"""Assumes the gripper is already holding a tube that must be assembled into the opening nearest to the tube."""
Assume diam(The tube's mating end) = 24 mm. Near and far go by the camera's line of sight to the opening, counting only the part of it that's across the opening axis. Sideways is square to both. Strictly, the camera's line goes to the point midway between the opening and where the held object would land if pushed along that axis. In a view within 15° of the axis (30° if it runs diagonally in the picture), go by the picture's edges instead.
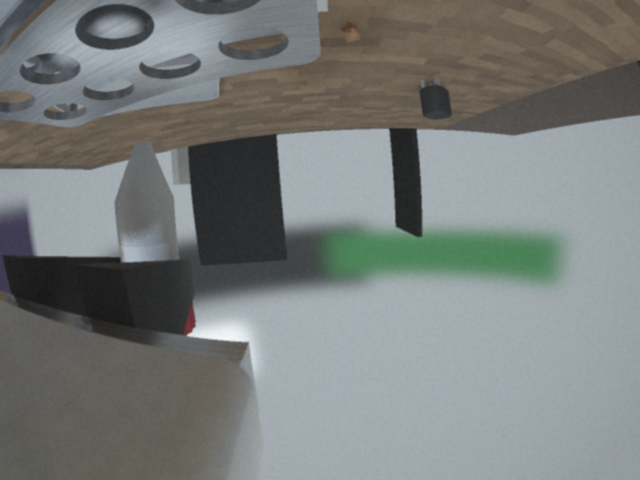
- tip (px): (143, 142)
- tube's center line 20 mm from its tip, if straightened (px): (146, 195)
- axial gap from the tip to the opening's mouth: 30.4 mm
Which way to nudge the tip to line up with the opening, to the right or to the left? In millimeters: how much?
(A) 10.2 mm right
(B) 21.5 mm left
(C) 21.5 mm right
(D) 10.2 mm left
A
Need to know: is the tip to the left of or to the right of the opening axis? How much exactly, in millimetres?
left, 10.2 mm
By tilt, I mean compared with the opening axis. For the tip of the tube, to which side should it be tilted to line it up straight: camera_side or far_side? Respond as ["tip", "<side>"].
["tip", "far_side"]
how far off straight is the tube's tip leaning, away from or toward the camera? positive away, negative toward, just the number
-4°
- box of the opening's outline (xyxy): [139, 50, 201, 78]
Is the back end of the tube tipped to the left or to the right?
left
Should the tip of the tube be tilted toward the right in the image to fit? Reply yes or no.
no
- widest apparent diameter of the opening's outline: 62 px
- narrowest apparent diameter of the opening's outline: 28 px
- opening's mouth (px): (170, 66)
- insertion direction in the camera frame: [-0.08, -0.98, -0.16]
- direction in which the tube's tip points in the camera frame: [0.00, -0.98, -0.19]
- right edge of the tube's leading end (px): (150, 142)
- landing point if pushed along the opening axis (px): (145, 70)
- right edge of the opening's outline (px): (200, 66)
